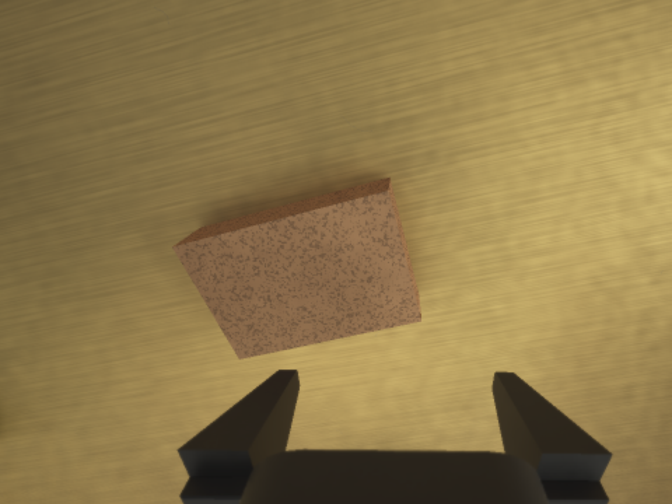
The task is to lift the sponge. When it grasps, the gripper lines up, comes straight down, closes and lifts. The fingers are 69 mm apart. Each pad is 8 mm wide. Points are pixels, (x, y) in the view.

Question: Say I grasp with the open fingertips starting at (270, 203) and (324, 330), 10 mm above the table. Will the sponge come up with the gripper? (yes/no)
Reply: yes
